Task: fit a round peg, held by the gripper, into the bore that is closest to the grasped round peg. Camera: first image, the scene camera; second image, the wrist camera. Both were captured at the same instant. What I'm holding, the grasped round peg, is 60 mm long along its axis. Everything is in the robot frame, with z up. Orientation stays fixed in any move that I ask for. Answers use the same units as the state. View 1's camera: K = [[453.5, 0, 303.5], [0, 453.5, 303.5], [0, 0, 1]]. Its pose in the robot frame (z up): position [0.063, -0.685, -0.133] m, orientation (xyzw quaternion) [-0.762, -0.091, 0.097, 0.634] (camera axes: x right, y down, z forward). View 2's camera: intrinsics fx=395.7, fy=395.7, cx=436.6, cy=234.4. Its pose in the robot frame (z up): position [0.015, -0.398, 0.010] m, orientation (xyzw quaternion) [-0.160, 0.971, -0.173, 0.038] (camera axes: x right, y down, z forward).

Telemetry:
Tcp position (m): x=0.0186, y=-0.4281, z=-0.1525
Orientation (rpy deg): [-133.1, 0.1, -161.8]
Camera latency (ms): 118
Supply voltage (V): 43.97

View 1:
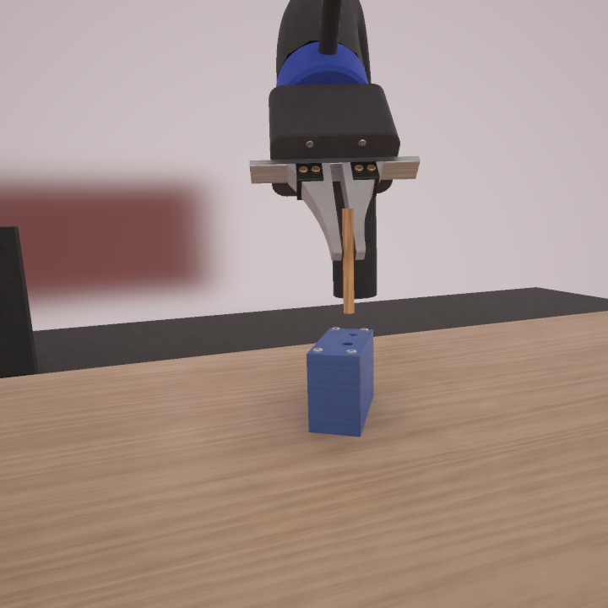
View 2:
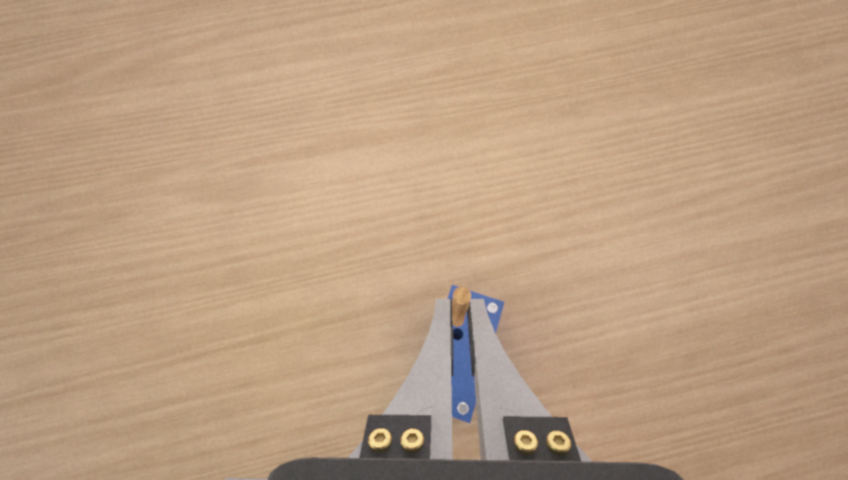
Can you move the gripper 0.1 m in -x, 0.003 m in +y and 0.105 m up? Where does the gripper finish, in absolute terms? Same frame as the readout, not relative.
x=-0.0814, y=-0.4251, z=-0.0475

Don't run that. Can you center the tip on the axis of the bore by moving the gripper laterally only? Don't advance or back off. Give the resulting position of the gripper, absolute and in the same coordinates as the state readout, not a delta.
x=0.0168, y=-0.4241, z=-0.1525
